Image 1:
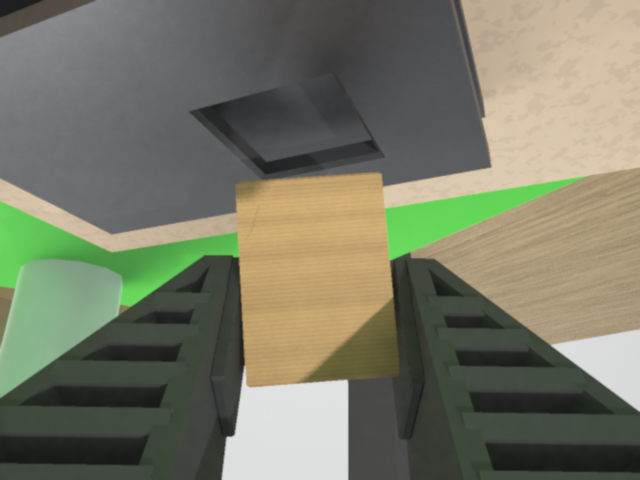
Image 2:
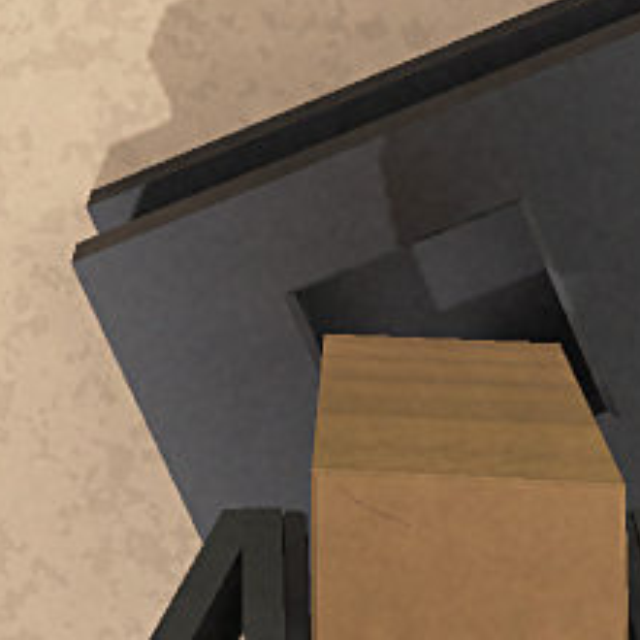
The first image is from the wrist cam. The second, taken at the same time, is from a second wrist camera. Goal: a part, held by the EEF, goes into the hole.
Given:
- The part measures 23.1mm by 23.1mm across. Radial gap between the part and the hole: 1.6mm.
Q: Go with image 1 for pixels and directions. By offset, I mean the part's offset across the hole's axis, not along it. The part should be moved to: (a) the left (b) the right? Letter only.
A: a
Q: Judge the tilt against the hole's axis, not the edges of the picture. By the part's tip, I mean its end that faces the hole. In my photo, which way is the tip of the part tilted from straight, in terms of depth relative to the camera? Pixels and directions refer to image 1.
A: Toward the camera
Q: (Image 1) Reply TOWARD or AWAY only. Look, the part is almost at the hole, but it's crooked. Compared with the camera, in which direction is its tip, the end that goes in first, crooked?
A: TOWARD
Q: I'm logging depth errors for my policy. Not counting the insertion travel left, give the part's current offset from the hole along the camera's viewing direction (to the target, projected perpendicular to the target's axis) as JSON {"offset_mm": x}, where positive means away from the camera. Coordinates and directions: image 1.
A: {"offset_mm": -2.4}
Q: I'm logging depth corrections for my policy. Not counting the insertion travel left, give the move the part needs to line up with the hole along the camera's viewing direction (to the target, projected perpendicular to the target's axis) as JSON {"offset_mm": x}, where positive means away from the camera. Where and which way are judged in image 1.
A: {"offset_mm": 2.4}
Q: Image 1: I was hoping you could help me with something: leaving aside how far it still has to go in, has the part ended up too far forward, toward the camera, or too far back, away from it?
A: forward
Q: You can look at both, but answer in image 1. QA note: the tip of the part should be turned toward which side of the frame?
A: Right
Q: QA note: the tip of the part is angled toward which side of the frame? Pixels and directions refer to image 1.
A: Left
